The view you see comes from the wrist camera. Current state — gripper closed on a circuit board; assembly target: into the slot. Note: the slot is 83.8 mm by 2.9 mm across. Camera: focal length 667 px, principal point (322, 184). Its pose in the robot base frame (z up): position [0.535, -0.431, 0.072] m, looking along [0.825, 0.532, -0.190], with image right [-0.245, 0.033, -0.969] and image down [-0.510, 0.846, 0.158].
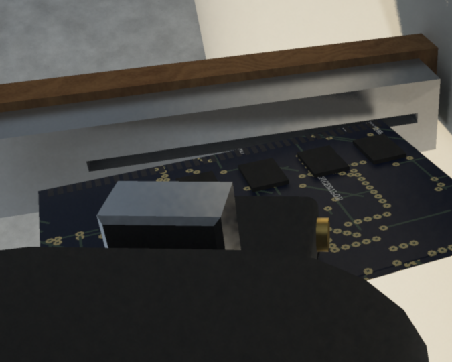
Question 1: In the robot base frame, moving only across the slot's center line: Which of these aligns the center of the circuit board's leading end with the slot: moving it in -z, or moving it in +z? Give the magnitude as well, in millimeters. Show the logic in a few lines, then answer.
Move right ≈ 9.7 mm, along [0.00, -0.17, -0.99]
Move away from the camera ≈ 3.6 mm, along [0.00, 0.99, -0.17]
z: 9.7 × -0.99 + 3.6 × -0.17 = -10.2 mm
Answer: -z, 10.2 mm
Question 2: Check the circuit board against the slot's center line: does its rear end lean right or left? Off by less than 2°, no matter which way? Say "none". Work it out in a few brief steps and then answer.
Leading end at (222, 155)
10 mm back along its center line: (233, 173)
If it were straight, that would be at (228, 176)
The difference has a component of 5.9 px right
At about 4.49 px/mm, that's 5.9 / 4.49 = 1.3 mm
Its rear end leans asin(1.3 / 10) = 7° that way, so its leading end points left
Answer: Right
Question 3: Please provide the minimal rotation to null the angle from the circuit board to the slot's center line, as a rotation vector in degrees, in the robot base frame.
[0, 7, -3]
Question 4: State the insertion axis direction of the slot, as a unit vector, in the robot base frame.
[1.00, 0.00, 0.00]
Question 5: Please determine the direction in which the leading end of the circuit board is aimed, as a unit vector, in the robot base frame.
[0.99, 0.05, 0.13]
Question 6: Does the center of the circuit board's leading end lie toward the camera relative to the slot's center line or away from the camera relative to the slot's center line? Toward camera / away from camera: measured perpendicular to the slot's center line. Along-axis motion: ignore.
Toward
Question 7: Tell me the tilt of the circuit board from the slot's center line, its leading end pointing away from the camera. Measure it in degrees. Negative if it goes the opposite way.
2
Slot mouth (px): (260, 141)
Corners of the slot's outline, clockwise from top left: (89, 160), (415, 113), (414, 123), (92, 171)
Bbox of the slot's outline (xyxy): [89, 113, 415, 171]
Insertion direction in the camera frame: [-0.24, -0.51, 0.82]
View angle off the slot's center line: 29°
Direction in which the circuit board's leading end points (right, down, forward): [-0.36, -0.44, 0.82]
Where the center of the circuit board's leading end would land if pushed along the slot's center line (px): (219, 140)
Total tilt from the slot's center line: 8°
